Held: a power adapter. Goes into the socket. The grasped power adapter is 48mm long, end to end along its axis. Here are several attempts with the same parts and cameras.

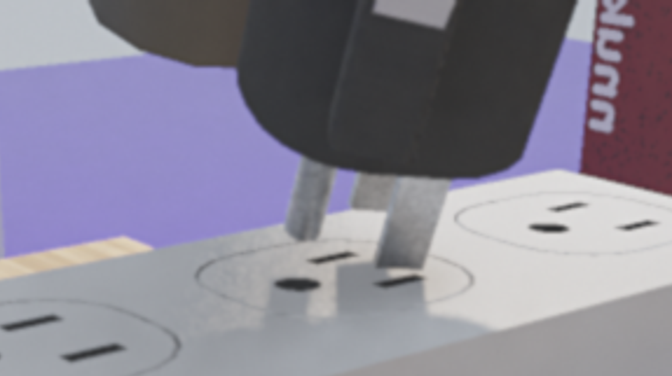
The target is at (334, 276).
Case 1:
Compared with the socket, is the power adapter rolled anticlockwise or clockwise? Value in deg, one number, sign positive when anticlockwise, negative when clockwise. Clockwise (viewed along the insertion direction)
-25
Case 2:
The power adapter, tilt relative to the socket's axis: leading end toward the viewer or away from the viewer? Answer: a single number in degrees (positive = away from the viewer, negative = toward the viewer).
17
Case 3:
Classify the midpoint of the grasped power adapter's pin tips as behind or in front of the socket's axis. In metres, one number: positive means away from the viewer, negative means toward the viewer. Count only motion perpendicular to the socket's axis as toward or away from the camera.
0.006
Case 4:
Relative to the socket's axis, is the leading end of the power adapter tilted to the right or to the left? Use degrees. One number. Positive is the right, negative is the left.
-12
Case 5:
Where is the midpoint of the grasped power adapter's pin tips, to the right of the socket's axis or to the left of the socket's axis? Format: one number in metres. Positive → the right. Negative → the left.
0.001

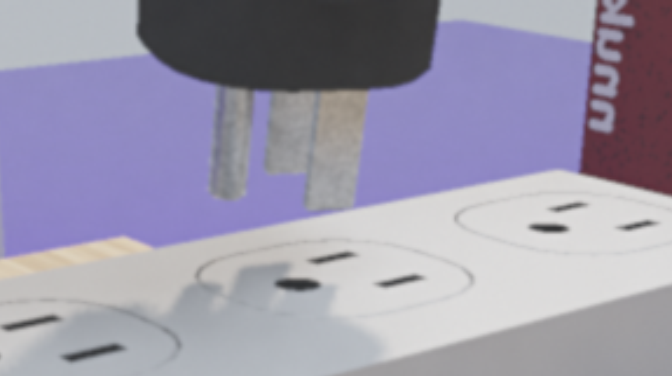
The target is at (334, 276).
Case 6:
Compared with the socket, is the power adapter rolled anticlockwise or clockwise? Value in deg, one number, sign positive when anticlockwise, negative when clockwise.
-16
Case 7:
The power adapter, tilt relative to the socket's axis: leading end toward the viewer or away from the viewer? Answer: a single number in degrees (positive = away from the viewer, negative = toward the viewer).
7
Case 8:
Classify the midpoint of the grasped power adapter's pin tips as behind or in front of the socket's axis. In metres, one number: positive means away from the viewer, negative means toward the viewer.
0.008
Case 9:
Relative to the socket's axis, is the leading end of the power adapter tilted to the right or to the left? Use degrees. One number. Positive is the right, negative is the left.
-5
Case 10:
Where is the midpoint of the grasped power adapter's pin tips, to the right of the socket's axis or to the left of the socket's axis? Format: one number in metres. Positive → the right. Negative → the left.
-0.008

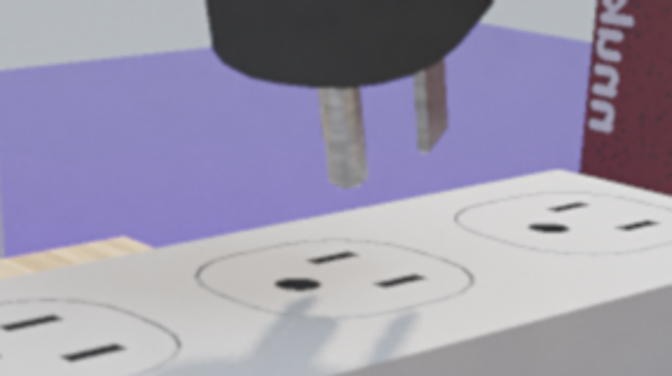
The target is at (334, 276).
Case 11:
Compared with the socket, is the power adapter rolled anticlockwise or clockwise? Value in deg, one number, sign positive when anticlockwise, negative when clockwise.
24
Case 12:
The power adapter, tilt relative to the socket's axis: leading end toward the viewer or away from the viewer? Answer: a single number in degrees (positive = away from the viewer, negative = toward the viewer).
16
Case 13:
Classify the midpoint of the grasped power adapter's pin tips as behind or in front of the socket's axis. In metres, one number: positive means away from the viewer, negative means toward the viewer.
0.004
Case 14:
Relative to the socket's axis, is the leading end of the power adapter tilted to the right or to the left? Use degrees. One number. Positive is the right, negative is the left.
7
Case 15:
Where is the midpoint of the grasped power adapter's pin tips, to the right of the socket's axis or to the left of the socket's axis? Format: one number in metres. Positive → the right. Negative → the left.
0.004

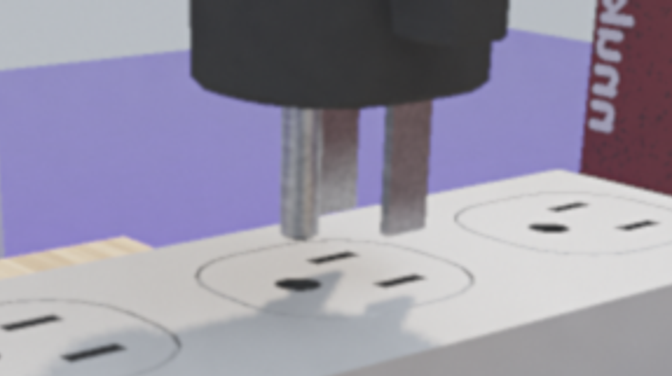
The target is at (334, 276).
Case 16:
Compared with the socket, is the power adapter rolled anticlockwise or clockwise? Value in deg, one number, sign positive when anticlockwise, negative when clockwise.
0
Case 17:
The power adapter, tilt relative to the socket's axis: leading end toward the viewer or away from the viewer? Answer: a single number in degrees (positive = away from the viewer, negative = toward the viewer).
0
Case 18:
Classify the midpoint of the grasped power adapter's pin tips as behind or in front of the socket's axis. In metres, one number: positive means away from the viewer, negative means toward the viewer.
0.000
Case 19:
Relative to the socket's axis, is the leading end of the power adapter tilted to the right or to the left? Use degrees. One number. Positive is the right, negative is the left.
0
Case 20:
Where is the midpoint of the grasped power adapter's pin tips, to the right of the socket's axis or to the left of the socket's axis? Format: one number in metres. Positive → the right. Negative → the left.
0.000

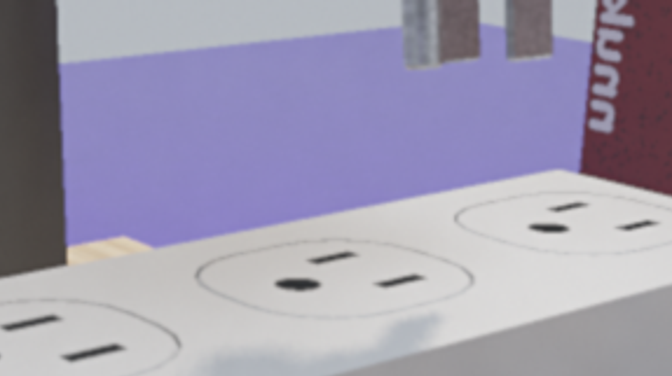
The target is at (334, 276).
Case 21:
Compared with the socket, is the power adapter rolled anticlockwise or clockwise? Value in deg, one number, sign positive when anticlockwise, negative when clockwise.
-3
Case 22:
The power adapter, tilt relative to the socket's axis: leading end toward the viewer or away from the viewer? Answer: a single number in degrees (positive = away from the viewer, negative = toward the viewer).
-7
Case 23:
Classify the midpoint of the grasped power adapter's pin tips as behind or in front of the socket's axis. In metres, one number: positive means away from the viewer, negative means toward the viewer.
0.007
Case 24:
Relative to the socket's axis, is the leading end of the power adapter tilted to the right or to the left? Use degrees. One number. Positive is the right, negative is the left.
6
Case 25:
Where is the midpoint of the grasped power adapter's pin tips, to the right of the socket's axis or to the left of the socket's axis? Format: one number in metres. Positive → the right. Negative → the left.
0.014

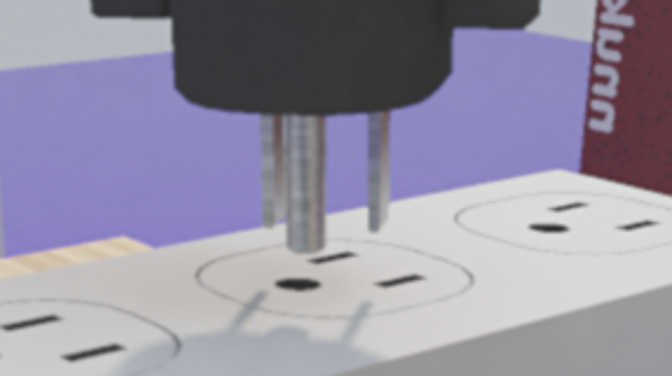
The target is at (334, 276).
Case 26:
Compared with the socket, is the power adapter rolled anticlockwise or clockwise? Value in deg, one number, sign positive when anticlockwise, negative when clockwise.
37
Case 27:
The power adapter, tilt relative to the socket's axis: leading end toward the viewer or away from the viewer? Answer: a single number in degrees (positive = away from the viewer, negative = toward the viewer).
0
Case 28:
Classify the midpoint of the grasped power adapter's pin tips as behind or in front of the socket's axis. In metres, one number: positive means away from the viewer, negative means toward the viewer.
-0.007
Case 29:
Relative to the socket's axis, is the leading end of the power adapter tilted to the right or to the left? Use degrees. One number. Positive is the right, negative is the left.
2
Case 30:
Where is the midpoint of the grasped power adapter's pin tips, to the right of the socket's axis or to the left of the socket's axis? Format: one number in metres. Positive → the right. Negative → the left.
-0.002

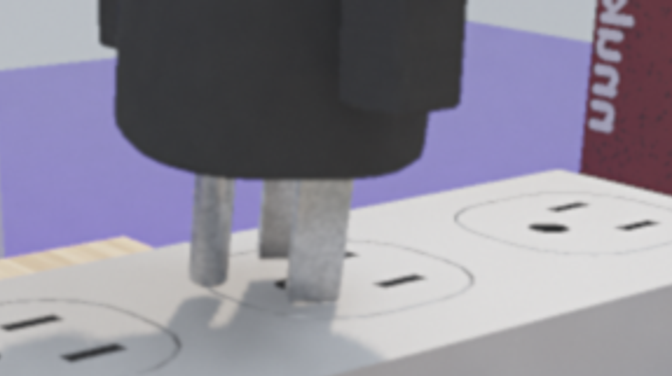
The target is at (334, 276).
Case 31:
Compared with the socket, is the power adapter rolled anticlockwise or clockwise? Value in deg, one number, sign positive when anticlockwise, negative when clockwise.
-23
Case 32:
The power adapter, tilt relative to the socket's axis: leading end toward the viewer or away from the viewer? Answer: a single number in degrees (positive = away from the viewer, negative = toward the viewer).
6
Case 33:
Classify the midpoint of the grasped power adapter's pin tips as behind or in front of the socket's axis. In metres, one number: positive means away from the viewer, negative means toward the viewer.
-0.007
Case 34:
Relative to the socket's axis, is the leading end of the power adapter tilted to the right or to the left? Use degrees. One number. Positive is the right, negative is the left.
-5
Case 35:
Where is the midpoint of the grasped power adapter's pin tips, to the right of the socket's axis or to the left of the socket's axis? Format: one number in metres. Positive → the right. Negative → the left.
-0.010

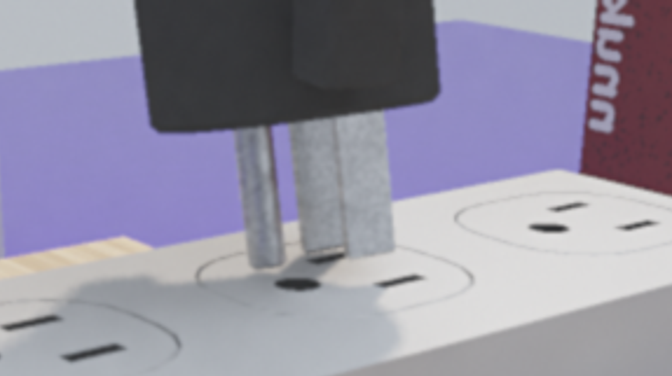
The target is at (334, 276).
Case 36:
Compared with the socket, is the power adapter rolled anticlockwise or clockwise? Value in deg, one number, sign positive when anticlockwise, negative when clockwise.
-15
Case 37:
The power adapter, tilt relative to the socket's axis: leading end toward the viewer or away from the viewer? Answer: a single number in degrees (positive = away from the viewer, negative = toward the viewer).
-8
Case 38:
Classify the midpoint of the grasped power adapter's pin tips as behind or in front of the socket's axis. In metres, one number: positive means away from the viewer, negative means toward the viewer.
0.003
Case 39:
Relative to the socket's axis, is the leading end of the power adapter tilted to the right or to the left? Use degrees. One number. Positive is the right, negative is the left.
8
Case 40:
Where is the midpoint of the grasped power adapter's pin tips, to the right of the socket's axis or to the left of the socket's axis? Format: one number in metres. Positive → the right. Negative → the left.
-0.003
